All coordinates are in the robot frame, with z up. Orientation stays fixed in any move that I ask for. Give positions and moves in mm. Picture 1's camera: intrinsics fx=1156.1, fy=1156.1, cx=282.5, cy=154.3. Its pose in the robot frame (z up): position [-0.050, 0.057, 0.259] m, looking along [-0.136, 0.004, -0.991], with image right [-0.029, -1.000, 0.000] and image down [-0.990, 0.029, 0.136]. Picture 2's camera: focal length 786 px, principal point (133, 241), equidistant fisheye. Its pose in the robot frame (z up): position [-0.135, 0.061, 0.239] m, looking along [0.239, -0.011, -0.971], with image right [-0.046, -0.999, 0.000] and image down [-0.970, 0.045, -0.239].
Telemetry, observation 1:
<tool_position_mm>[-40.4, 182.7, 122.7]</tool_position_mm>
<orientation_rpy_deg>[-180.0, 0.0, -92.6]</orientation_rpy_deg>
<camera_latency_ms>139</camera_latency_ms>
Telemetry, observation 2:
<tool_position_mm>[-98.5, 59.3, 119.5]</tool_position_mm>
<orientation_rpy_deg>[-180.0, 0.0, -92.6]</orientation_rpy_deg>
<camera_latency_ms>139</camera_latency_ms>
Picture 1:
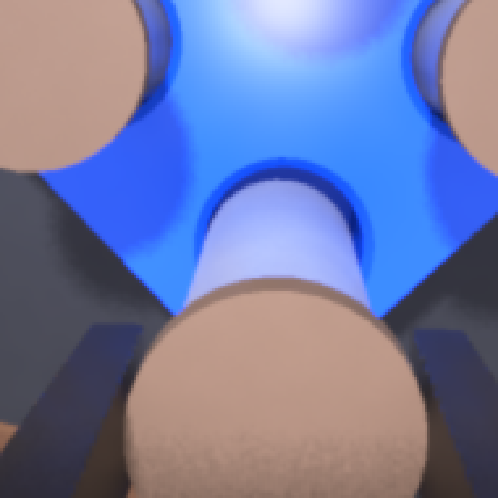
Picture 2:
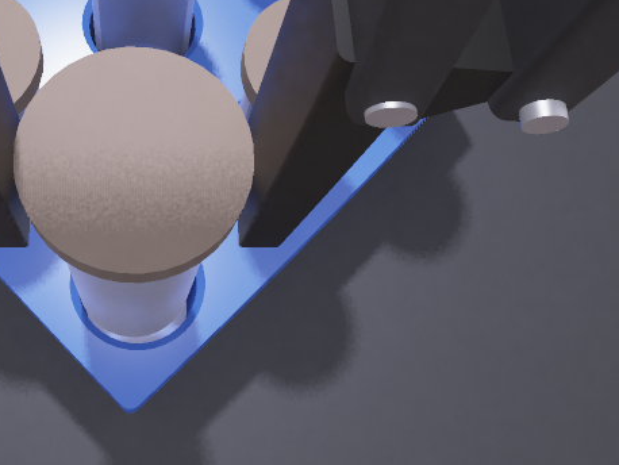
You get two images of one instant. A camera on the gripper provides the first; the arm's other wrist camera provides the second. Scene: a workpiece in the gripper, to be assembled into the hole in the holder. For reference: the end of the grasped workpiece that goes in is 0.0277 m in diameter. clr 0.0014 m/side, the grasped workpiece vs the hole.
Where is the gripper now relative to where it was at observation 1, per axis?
[-58.1, -123.4, -3.2]
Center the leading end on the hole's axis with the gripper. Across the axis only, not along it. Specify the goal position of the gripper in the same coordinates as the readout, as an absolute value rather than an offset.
[-98.1, 58.3, 119.5]
